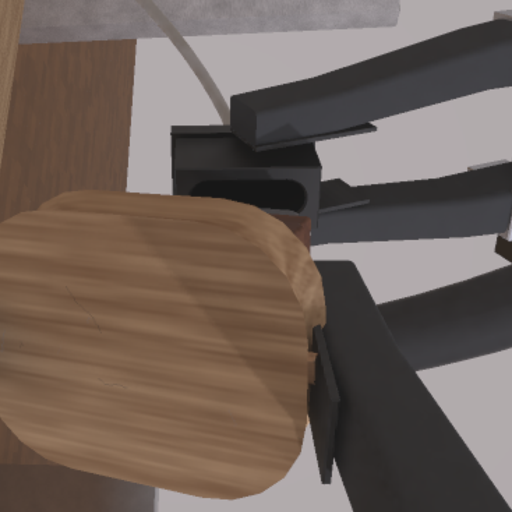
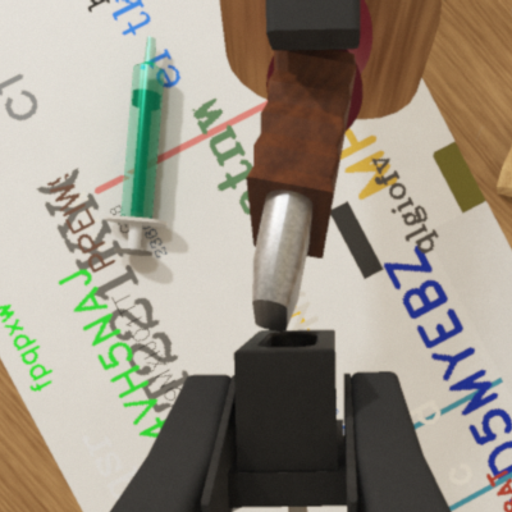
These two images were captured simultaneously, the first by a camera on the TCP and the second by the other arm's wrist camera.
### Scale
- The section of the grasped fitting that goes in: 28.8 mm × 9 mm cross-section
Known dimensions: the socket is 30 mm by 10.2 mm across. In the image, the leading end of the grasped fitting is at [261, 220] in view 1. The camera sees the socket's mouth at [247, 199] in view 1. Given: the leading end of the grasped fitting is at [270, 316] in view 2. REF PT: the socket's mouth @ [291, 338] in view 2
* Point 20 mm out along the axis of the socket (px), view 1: [253, 236]
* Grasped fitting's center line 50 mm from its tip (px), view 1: [191, 291]
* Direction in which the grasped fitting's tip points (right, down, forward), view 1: [0.36, -0.27, 0.89]
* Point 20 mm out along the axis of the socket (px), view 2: [289, 238]
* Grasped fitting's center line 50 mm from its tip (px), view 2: [313, 99]
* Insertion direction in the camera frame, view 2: [0.02, 1.00, 0.08]
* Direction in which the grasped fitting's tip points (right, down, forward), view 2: [-0.16, 0.95, -0.27]
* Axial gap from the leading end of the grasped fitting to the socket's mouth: 0.0047 m
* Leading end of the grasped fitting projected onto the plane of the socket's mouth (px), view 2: [271, 340]
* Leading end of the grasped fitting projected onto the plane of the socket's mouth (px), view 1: [259, 212]
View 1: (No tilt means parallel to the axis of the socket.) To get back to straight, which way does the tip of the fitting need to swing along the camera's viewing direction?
Toward the camera
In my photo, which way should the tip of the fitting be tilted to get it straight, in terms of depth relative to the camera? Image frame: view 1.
Toward the camera
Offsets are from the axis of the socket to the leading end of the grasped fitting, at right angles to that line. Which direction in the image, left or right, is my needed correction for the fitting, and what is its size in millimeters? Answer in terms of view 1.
Left, 2.6 mm
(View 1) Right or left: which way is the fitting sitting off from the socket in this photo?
right
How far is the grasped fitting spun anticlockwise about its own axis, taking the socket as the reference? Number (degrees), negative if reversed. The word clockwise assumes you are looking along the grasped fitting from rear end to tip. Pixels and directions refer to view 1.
3
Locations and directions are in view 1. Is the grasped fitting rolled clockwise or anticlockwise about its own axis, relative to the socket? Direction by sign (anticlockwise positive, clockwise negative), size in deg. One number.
3
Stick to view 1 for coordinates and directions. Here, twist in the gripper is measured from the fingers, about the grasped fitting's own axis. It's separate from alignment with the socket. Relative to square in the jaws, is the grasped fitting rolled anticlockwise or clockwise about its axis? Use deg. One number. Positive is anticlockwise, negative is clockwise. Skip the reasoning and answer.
1
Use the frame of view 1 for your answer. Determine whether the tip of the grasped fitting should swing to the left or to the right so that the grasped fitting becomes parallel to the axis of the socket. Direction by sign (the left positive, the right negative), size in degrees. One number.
19
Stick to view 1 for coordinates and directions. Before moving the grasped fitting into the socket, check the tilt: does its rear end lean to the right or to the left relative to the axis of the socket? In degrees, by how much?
Left, 19°
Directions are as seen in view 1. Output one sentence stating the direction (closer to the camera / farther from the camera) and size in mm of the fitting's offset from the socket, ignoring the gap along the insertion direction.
The fitting is 4.3 mm farther from the camera.
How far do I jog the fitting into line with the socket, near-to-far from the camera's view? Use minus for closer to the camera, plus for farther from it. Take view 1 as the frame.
-4.3 mm
